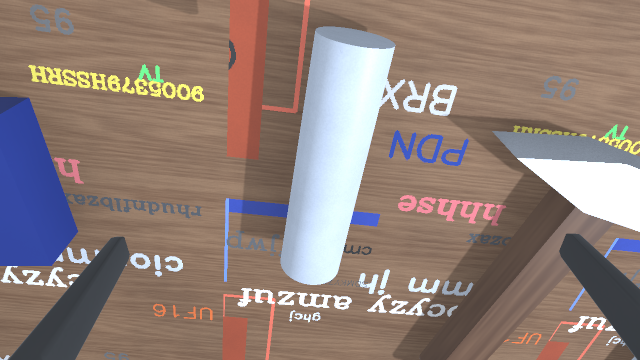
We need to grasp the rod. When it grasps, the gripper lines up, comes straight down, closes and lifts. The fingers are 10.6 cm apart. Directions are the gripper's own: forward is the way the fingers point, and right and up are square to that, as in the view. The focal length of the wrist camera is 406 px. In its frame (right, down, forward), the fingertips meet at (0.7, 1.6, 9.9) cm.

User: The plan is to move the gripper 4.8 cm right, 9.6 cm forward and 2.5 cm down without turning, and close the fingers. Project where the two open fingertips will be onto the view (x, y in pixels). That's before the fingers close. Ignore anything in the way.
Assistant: (319, 152) and (538, 152)

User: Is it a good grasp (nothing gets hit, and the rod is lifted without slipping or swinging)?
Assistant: No.
